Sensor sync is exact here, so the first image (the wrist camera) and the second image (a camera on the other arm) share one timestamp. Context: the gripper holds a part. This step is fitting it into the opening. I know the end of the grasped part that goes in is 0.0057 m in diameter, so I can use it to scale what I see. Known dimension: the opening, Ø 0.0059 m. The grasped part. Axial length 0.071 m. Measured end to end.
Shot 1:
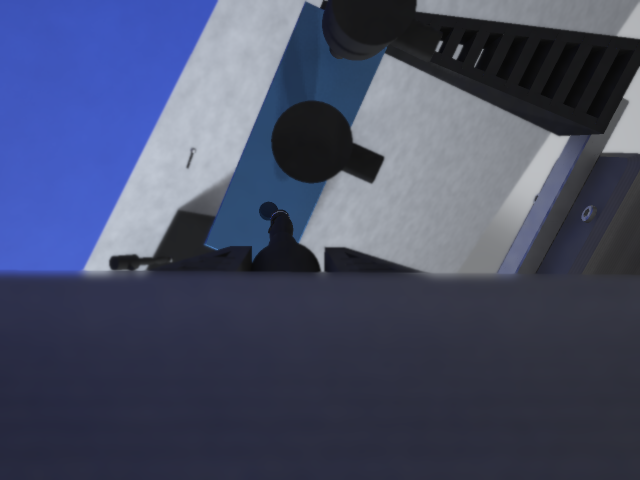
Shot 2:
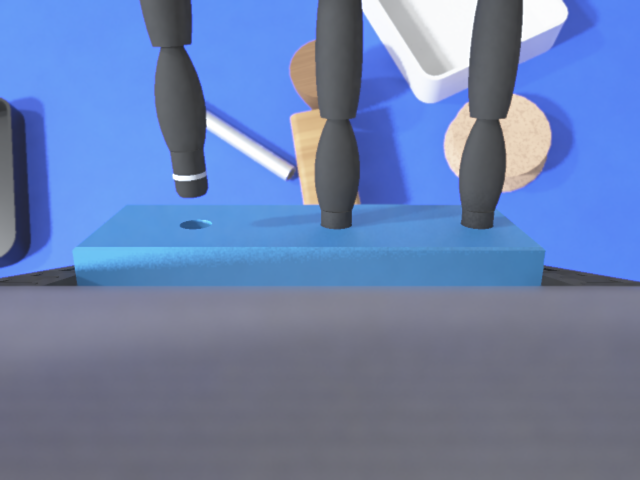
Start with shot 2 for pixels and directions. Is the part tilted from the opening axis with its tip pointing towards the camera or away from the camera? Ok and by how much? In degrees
away, 3°
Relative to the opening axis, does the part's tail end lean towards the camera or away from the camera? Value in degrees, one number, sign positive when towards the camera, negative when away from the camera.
3
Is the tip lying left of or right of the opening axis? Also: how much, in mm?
0 mm
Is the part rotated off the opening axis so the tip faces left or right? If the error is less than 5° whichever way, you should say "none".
none
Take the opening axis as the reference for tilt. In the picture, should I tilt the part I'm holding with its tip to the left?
Yes
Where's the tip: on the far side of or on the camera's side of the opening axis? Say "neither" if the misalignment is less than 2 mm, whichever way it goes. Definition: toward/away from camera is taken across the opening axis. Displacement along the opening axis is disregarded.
camera's side
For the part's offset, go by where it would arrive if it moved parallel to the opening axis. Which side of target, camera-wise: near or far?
Near.
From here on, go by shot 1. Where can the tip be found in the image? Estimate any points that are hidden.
(279, 217)
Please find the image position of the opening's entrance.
(268, 211)
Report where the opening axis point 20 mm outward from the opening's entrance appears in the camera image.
(265, 224)
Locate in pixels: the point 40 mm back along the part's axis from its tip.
(284, 264)
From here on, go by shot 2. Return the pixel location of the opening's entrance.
(195, 224)
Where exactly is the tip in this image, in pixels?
(193, 194)
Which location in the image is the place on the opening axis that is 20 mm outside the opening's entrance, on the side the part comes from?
(188, 114)
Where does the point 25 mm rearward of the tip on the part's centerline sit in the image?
(171, 43)
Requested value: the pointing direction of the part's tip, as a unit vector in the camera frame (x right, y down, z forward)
[0.05, 0.92, 0.38]
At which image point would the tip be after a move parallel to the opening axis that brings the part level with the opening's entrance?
(195, 230)
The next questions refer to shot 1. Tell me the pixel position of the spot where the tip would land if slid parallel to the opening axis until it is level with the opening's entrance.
(280, 213)
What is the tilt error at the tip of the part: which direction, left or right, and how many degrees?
Left, 2°
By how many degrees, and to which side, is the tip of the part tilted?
2° to the left
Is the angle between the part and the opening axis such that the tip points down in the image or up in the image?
up
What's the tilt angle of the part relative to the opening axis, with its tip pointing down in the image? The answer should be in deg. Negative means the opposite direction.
-4
